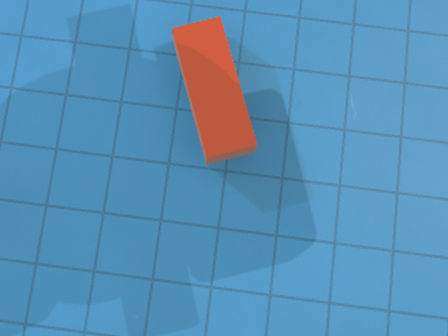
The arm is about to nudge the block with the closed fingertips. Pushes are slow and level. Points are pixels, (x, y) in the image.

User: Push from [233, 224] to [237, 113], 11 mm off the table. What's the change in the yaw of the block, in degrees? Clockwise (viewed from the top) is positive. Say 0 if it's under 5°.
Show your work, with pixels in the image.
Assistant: In the image, it goes mostly up.
The center of mass is at [213, 90].
The push's line passes right of the center of mass.
Pushing up, right of the center of mass, turns it counterclockwise.
Answer: -11
